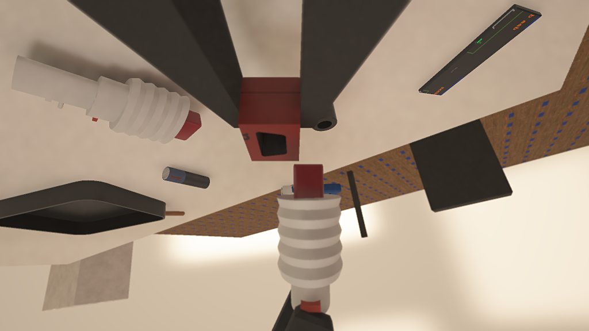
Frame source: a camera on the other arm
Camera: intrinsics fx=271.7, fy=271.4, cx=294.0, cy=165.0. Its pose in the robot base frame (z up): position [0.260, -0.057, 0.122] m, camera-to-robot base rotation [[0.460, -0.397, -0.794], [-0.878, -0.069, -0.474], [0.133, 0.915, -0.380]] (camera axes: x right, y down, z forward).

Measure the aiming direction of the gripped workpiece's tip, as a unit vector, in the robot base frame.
[0.35, 0.06, -0.93]

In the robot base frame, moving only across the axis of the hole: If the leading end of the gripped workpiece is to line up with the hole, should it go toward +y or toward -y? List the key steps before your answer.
Move to the right ≈ -16.2 mm, along [0.45, -0.89, 0.13]
Move further from the camera ≈ -0.7 mm, along [-0.89, -0.45, -0.01]
y: -16.2 × -0.89 + -0.7 × -0.45 = 14.7 mm
Answer: +y

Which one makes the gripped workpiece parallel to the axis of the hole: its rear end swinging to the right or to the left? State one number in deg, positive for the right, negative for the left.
-1

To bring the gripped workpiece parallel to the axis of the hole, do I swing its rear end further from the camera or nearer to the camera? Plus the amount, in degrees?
19° nearer

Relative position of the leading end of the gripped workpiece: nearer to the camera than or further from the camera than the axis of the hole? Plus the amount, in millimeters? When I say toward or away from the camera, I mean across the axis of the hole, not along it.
0.7 mm further

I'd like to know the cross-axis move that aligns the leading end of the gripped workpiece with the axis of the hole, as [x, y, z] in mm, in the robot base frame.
[-6.6, 14.7, -2.1]
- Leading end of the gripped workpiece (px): (308, 165)
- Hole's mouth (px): (272, 145)
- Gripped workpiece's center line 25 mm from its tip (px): (309, 221)
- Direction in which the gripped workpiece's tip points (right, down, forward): [-0.01, -1.00, 0.05]
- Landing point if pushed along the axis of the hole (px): (308, 146)
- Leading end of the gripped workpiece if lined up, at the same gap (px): (272, 164)
